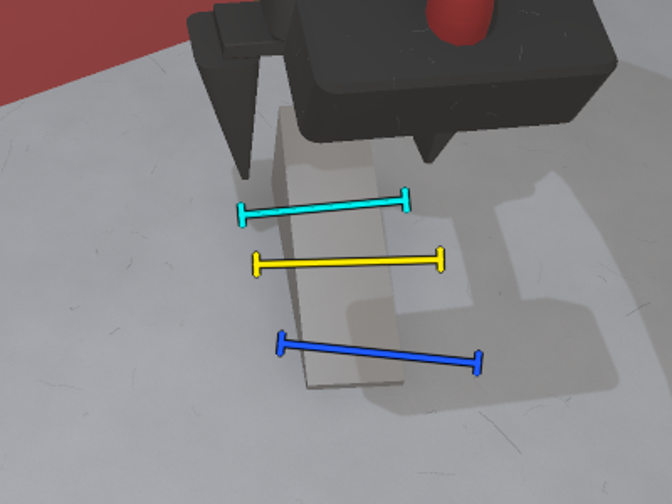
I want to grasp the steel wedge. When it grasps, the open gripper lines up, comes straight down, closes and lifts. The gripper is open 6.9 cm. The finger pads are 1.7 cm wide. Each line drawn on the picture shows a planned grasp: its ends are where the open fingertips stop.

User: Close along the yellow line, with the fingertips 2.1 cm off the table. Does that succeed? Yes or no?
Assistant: No
